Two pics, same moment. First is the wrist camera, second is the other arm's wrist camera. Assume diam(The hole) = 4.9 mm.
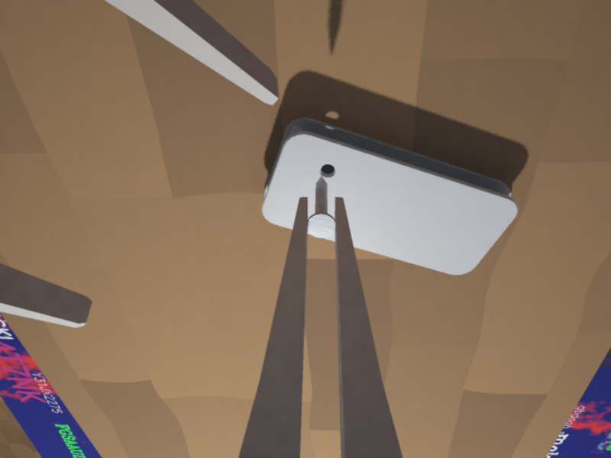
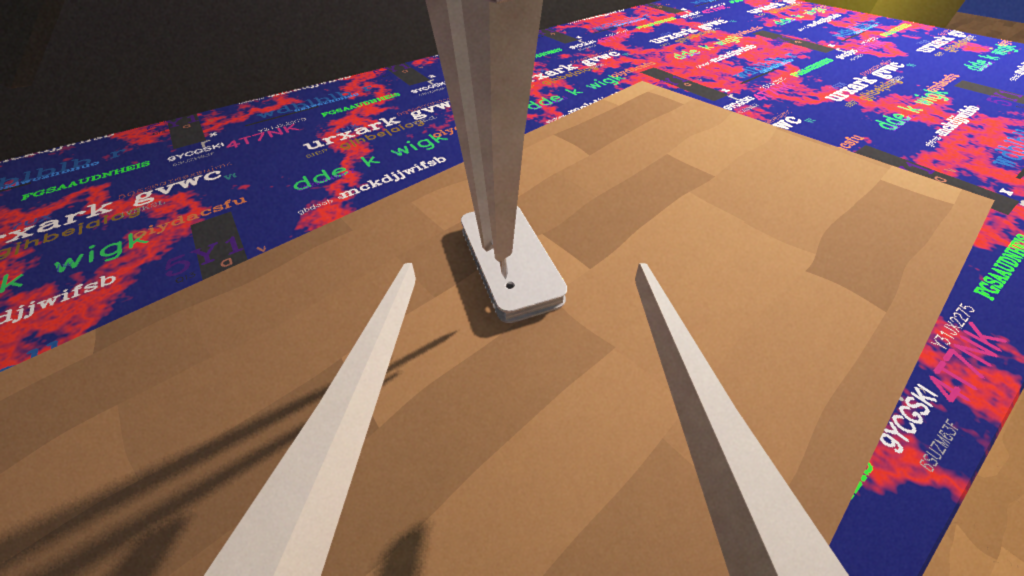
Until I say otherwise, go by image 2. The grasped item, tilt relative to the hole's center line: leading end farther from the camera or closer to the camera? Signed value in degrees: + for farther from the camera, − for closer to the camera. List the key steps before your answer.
Leading end at [505, 278]
10 mm back along its center line: [503, 266]
If it were straight, that would be at [505, 265]
The difference has a component of 0.5 px closer to the camera
At about 1.4 px/mm, that's 0.5 / 1.4 = 0.4 mm
Its rear end leans asin(0.4 / 10) = 2° that way, so its leading end points farther from the camera
=> 2
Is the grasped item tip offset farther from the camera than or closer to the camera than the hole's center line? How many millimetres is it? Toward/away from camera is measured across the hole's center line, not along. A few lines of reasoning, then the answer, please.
Image 2: leading end at [505, 278], hole at [509, 285]
Image 1: leading end at [321, 176], hole at [327, 170]
Let g be the gap along the axis, d the offset away from image 2's camera, and s the offset to the right in image 2
s ≈ -2.0 mm
In image 2 it looks 3.4 mm out along the axis: 0.66 g + 0.75 d + 0.01 s = 3.4
In image 1 it looks -2.0 mm across the axis (right is positive): 0.79 d - 0.61 s = -2.0
Solving: g = 9.8 mm, d = -4.1 mm
=> closer, 4.1 mm
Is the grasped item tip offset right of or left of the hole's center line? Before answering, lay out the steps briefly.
Leading end at [505, 278], hole at [509, 285]
Gap along the axis ≈ 9.9 mm
Pushed straight in, it lands at [506, 290]
Its miss has a component of 3.7 px left
Scale that way ≈ 1.79 px/mm
Offset = 3.7 / 1.79 = 2.1 mm
=> left
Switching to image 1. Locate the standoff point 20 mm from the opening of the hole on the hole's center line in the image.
[327, 205]
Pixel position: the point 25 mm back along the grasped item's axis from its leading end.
[321, 220]
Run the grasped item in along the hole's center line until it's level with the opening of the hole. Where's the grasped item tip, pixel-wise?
[322, 160]
